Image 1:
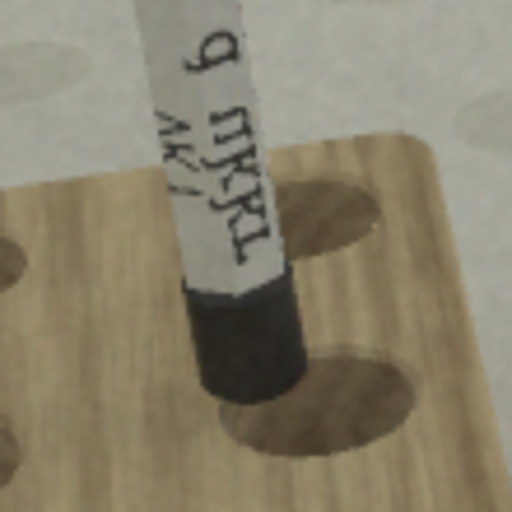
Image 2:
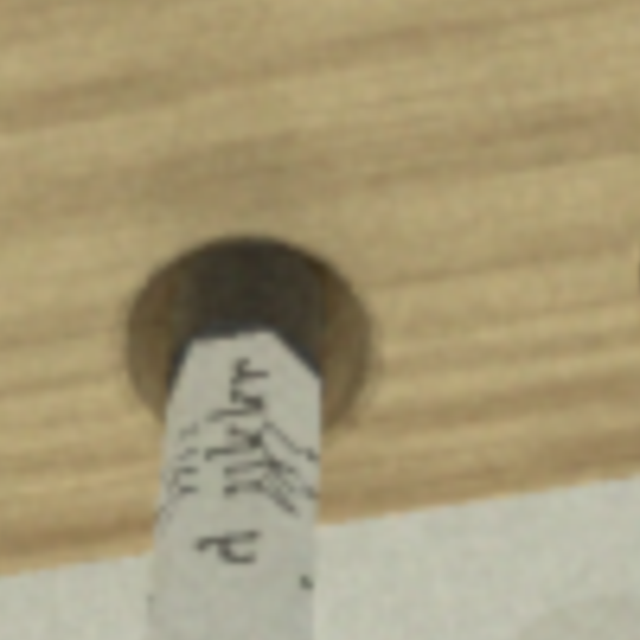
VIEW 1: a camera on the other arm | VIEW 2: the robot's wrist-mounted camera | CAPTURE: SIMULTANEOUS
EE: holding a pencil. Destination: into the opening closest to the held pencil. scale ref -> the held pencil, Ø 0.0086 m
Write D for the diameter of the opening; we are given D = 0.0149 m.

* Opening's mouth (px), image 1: (321, 399)
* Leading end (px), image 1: (255, 381)
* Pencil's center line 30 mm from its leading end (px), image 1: (195, 46)
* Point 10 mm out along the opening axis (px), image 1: (303, 291)
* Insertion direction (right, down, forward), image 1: [0.06, 0.87, 0.50]
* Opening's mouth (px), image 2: (248, 355)
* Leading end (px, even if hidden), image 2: (251, 298)
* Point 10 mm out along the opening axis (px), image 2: (246, 446)
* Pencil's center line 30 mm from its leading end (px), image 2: (230, 598)
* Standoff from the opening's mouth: 1.9 mm
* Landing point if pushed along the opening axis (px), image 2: (251, 281)
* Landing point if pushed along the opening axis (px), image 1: (259, 401)
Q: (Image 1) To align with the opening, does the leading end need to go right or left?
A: Right
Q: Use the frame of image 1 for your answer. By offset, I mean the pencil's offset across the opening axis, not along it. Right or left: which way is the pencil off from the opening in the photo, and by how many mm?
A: Left, 4.8 mm
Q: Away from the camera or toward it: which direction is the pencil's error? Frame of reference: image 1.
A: Away from the camera.
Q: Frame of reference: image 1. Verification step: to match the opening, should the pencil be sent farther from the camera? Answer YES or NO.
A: NO
